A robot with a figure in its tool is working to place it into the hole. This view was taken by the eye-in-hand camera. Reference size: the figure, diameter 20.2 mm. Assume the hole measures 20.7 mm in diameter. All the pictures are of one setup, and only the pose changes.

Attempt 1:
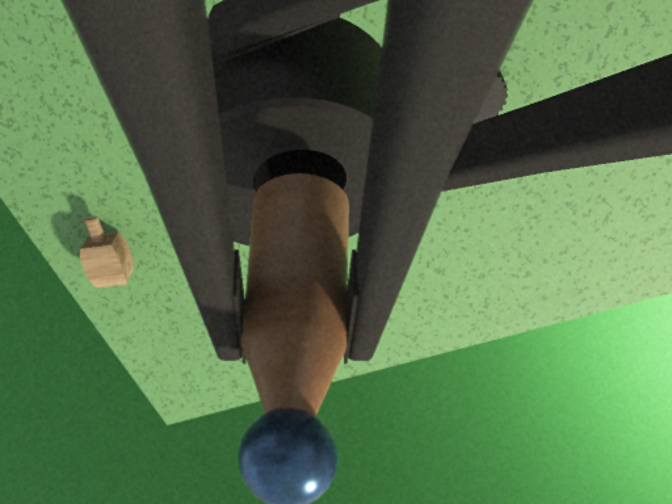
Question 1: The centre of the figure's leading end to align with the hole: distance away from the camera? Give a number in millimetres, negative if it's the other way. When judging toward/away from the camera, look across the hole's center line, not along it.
4.0
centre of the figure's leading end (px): x=301, y=203

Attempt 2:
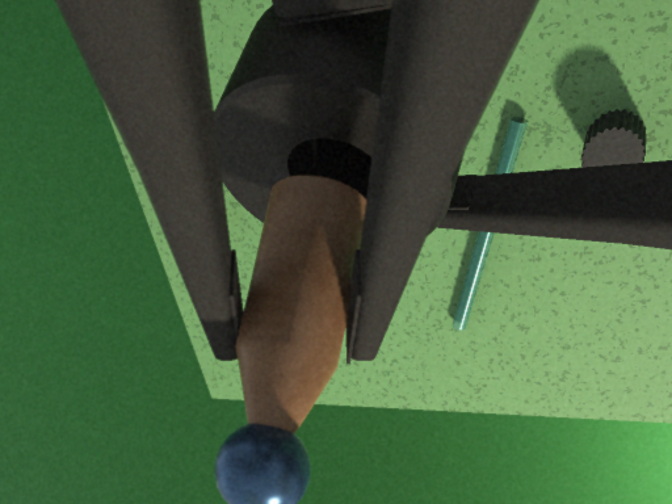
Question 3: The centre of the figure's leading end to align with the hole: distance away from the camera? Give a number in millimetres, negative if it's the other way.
-2.1
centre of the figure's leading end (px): x=320, y=199

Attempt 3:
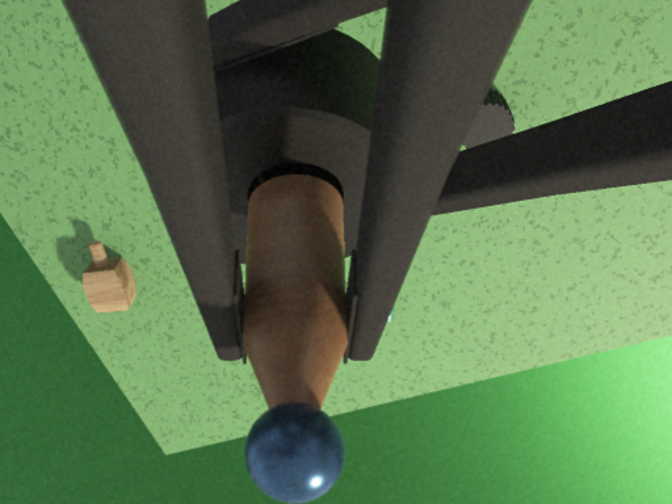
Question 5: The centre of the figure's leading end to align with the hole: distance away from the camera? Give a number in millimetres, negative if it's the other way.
0.1
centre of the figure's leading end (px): x=295, y=205

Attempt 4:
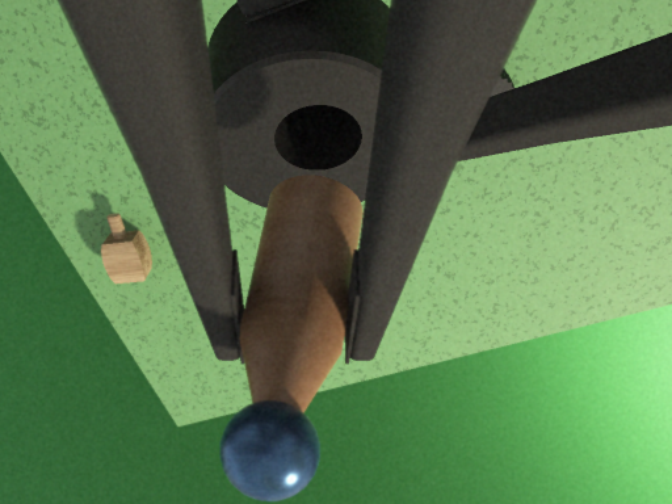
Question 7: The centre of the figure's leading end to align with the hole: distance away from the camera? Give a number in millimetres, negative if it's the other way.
5.9
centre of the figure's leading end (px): x=315, y=206

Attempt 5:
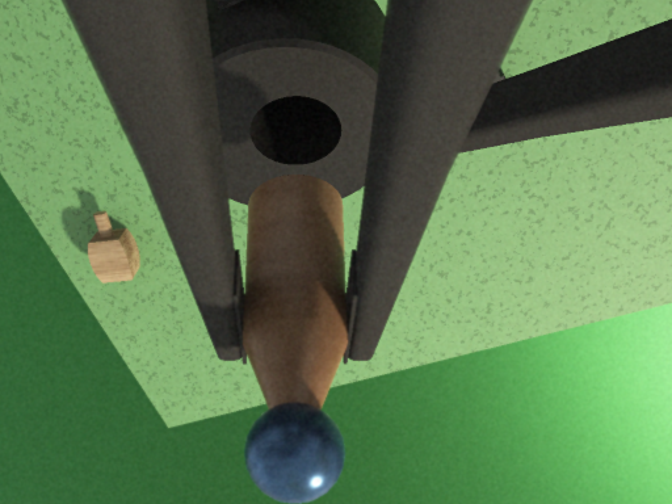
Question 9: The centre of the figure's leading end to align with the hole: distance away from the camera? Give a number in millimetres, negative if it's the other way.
0.0
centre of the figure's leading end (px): x=295, y=205

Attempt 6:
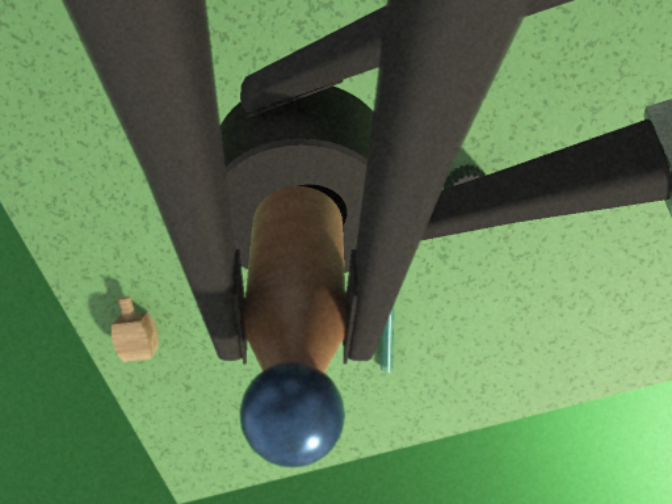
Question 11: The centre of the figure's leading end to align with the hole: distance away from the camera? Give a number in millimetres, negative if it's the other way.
20.9
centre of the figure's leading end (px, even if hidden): x=297, y=224

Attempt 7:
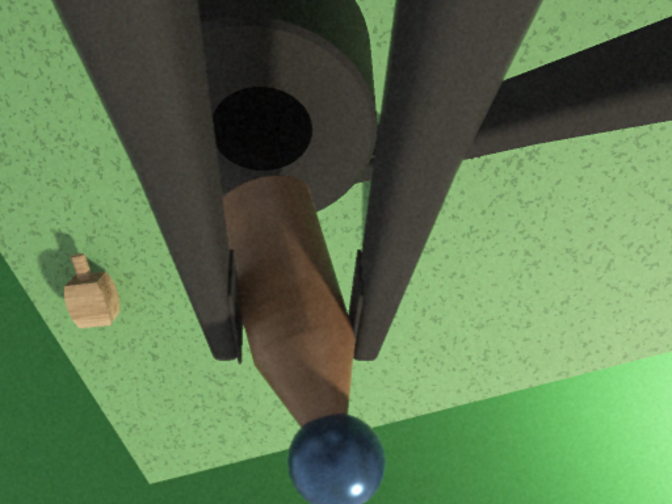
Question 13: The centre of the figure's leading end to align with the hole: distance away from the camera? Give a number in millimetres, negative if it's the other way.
-9.7
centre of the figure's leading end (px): x=262, y=203

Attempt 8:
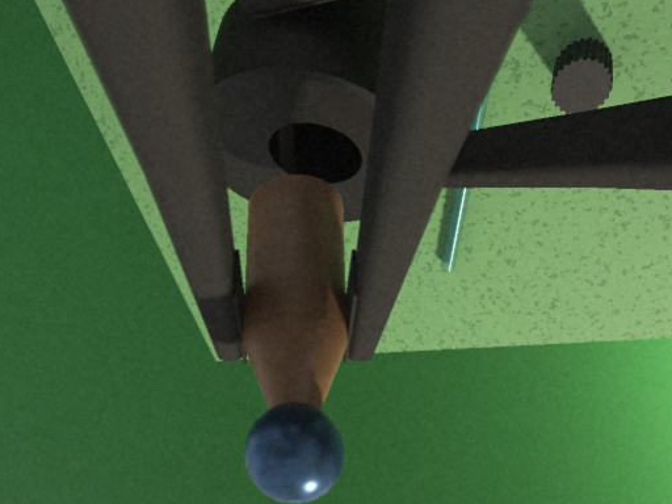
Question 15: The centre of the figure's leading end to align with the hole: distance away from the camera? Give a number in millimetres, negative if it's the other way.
-1.6
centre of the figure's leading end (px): x=295, y=205
